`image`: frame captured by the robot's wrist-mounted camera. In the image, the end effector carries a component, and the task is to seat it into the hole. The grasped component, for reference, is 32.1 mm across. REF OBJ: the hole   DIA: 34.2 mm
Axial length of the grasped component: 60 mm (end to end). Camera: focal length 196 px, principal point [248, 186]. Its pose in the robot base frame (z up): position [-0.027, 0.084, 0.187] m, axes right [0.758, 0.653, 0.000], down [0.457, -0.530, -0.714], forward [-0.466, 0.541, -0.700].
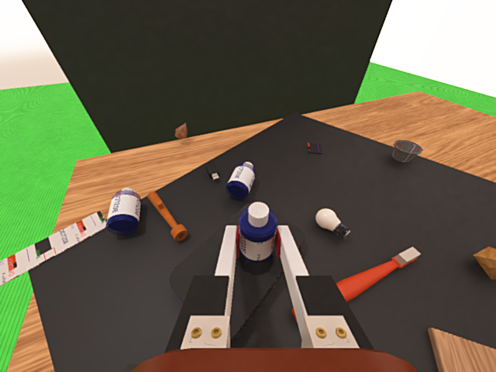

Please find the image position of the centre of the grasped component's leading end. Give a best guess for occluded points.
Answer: [256, 248]
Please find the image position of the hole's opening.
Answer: [256, 256]
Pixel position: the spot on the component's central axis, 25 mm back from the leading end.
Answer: [257, 234]
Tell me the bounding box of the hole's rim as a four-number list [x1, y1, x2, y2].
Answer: [239, 241, 273, 274]
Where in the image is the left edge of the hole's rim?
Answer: [239, 255]
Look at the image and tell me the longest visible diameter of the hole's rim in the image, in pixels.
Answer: 34
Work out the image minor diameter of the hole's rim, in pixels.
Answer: 32
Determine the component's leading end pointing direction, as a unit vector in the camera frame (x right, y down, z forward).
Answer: [0.00, 0.71, 0.70]
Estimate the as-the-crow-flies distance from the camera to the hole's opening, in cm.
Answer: 20.9 cm
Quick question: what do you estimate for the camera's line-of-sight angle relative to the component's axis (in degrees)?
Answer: 28
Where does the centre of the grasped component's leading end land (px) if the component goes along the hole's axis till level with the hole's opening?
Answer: [256, 251]
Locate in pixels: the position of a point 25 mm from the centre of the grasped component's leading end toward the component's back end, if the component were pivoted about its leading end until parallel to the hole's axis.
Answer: [257, 234]
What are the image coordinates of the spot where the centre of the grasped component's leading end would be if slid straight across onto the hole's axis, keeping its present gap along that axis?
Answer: [256, 252]
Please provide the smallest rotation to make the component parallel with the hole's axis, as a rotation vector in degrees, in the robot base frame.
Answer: [0, 0, 0]
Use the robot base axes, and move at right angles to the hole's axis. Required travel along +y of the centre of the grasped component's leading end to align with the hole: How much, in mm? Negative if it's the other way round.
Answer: -3.7
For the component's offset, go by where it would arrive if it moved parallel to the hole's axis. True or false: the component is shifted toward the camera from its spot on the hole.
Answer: False
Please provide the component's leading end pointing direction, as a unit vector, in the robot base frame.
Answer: [0.00, 0.00, -1.00]
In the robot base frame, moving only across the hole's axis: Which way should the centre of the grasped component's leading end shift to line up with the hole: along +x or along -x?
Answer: +x
